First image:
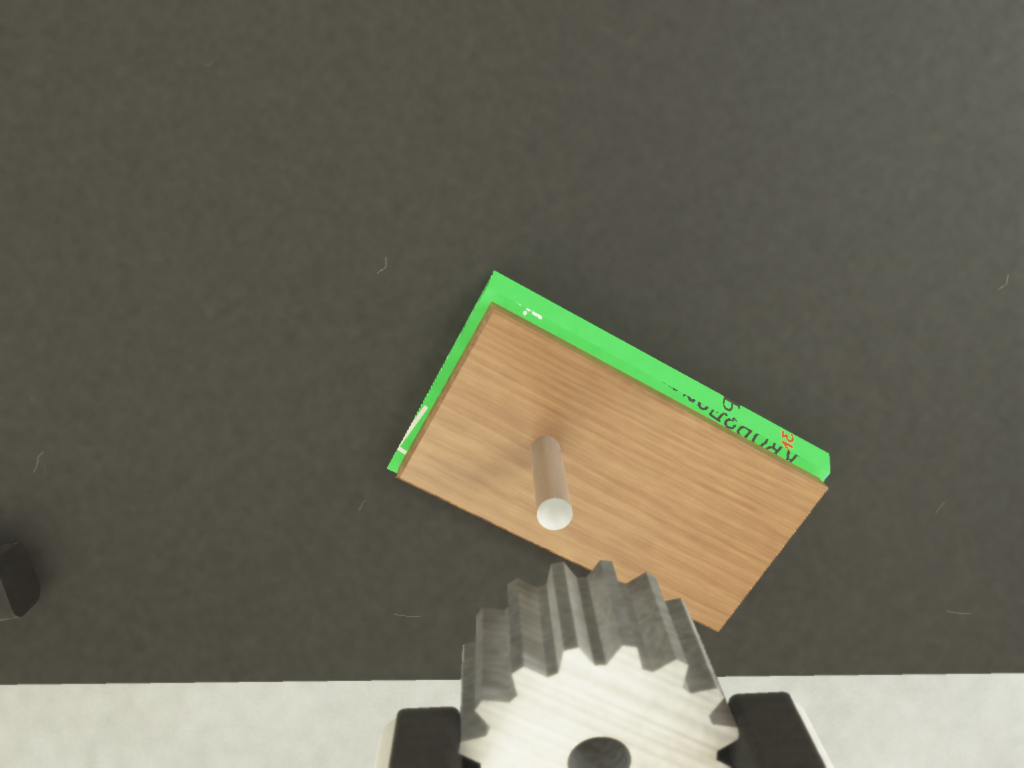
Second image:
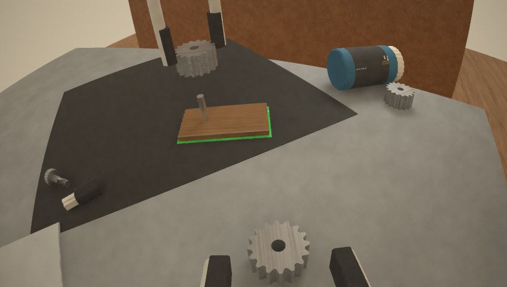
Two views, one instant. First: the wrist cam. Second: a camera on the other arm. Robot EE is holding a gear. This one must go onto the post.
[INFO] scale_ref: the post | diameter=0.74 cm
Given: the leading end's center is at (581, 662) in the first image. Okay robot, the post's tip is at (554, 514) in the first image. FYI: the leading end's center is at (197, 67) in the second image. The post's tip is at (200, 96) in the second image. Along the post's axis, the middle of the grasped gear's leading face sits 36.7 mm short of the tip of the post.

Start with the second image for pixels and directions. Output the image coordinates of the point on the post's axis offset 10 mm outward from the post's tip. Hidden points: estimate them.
(198, 88)
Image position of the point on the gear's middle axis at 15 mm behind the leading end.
(194, 53)
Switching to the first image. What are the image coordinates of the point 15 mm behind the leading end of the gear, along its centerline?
(594, 732)
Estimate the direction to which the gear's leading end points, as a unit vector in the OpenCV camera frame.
[-0.04, -0.34, 0.94]
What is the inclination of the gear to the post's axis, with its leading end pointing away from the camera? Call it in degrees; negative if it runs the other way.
-1
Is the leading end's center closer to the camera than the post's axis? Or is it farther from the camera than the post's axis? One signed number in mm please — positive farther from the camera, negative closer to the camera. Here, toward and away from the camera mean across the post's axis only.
8
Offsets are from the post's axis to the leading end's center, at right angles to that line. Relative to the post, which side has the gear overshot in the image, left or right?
Right
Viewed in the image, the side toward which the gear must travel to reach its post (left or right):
Left
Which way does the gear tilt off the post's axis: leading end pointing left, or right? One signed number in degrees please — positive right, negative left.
-1
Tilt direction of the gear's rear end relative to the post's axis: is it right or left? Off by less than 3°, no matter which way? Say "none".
none
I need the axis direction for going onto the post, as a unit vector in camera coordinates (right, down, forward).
[-0.02, -0.33, 0.94]
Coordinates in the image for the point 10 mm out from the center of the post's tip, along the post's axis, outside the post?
(558, 539)
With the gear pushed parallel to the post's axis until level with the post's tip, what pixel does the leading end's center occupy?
(563, 545)
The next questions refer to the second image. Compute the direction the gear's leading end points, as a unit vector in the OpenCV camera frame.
[0.05, 0.71, 0.70]
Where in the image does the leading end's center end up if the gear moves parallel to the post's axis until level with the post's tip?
(204, 98)
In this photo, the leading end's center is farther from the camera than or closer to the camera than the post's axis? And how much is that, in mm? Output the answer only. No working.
7 mm closer
